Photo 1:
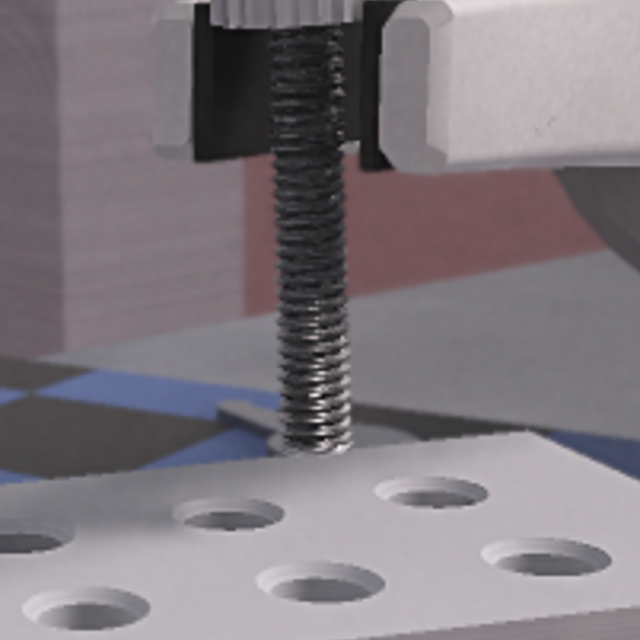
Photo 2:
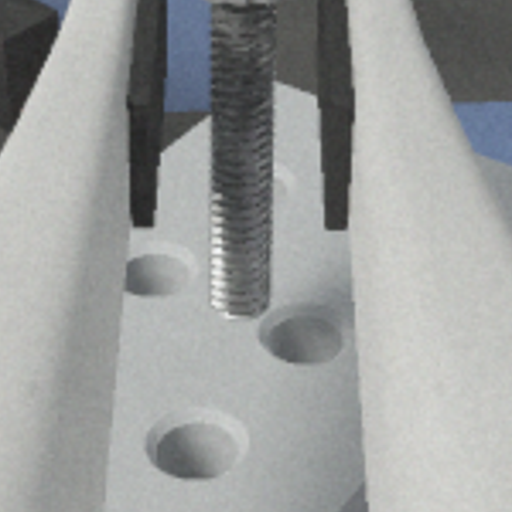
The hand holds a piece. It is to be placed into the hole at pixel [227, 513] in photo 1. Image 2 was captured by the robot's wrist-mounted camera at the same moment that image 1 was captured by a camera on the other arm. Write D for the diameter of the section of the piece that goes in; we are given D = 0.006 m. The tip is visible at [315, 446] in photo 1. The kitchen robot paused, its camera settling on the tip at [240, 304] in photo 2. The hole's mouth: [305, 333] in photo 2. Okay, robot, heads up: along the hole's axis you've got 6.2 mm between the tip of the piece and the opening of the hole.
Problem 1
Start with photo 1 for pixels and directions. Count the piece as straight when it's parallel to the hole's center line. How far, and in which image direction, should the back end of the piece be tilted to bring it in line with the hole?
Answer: 2° to the right
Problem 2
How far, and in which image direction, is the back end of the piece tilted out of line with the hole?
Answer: 2° to the left
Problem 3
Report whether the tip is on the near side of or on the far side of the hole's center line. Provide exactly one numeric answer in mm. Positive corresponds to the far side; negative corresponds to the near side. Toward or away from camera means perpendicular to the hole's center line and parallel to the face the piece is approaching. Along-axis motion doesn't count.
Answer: -1
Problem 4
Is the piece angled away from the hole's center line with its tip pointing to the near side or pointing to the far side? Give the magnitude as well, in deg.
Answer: 3° to the far side
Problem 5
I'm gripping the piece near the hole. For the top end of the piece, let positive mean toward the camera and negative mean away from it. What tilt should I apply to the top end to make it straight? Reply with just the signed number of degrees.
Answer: -3
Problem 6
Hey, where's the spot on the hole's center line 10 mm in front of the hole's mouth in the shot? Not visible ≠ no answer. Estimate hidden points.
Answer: [227, 399]
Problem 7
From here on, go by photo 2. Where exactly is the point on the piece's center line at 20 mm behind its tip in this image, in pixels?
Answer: [241, 122]
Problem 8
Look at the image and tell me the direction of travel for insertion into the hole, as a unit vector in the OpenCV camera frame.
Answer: [-0.04, 0.85, 0.52]
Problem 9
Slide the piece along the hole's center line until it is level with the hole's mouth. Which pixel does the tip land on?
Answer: [239, 354]
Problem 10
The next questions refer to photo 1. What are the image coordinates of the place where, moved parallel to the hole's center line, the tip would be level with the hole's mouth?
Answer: [315, 518]
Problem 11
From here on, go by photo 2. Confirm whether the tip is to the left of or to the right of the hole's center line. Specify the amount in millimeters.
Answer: 6 mm left
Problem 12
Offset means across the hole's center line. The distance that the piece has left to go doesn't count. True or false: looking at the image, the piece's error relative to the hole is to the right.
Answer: False
